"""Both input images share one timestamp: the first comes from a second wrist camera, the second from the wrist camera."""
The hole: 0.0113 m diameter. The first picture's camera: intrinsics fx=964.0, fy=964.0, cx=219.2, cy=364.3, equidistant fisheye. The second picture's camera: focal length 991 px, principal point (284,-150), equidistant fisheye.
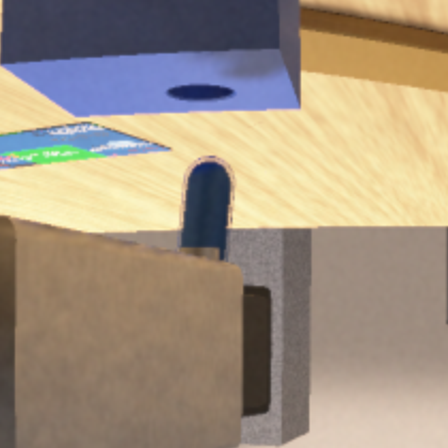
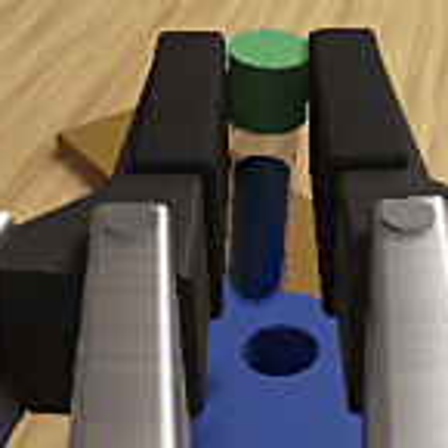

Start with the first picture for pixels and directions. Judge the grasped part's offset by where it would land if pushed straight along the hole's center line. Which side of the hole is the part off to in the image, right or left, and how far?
Right, 2 mm

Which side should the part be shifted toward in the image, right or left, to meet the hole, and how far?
Left, 2 mm

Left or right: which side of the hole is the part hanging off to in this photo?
right

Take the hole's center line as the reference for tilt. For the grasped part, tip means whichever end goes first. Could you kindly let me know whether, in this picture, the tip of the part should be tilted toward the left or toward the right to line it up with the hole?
The tip should be tilted toward the left.

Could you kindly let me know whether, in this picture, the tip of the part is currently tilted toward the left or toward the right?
The tip is tilted toward the right.

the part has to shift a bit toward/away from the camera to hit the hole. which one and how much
away, 3 mm

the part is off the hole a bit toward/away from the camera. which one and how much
toward, 3 mm
